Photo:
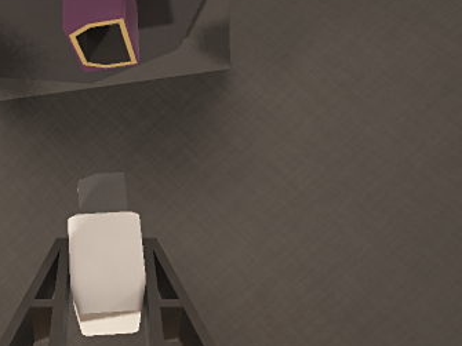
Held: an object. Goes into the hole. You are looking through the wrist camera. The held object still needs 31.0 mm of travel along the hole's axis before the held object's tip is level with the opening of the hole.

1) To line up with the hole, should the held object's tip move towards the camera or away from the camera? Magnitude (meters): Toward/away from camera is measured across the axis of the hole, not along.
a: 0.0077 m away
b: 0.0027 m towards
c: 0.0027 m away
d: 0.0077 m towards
d
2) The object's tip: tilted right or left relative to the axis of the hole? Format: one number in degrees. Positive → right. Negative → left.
-2
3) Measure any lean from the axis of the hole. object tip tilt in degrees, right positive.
-2
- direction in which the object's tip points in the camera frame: [-0.06, -0.89, 0.45]
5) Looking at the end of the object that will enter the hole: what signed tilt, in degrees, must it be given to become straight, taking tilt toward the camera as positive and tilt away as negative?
12°
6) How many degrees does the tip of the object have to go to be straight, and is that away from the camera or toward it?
12°, toward the camera
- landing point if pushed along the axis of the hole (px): [98, 66]
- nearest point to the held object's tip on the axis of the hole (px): [106, 177]
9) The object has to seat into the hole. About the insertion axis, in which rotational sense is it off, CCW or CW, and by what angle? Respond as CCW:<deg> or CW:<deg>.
CW:13
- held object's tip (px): [101, 190]
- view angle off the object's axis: 58 degrees
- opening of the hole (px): [103, 46]
